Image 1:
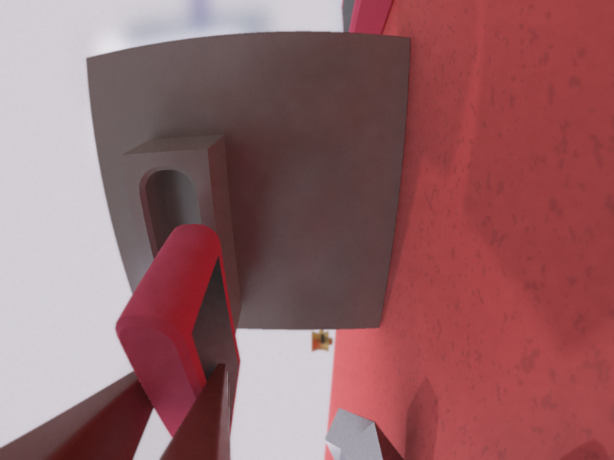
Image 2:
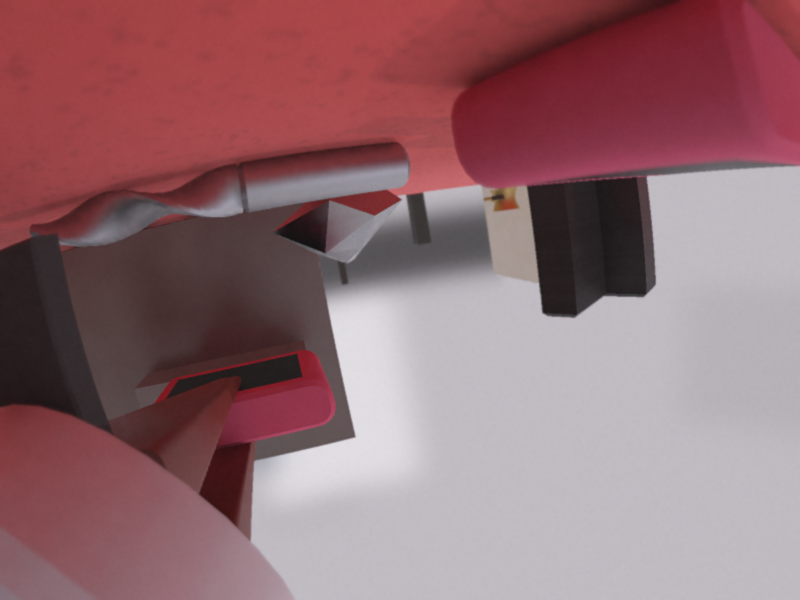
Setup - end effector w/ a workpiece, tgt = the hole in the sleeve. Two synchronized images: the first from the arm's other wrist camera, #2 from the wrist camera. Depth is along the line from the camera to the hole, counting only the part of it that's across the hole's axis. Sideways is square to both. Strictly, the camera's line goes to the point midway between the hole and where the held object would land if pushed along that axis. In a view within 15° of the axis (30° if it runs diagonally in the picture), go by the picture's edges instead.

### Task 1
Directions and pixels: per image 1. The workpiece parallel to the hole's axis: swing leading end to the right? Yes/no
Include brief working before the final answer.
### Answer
Leading end at (209, 306)
30 mm back along its center line: (186, 384)
If it were straight, that would be at (183, 383)
The difference has a component of 3.3 px to the right
At about 4.1 px/mm, that's 3.3 / 4.1 = 0.8 mm
Its rear end leans asin(0.8 / 30) = 2° that way, so its leading end points to the left
Answer: Yes
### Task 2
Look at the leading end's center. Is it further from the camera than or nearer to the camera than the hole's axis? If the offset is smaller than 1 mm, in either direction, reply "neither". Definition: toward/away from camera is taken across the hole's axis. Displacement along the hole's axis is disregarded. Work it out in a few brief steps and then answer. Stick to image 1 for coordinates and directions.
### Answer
Image 1: leading end at (209, 306), hole at (179, 260)
Image 2: leading end at (243, 382), hole at (226, 404)
Let g be the gap along the axis, d the offset away from image 1's camera, and s the offset to the right in image 1
s ≈ 14.5 mm
In image 1 it looks 7.7 mm out along the axis: 0.61 g + 0.78 d - 0.08 s = 7.7
In image 2 it looks 3.5 mm across the axis (right is positive): 1.0 d - 0.01 s = 3.5
Solving: g = 9.9 mm, d = 3.6 mm
Answer: Further
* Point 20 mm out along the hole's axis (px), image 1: (158, 299)
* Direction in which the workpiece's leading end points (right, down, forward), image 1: [-0.03, -0.46, 0.89]
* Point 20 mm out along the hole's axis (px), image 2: (221, 425)
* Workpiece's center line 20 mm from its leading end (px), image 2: (239, 400)
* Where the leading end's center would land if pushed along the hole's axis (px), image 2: (244, 374)
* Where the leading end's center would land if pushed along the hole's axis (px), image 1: (215, 288)
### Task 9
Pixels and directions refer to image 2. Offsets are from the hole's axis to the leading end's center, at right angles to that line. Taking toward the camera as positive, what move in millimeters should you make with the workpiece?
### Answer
-14.4 mm
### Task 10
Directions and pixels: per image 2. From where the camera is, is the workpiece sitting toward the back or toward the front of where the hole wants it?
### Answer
front
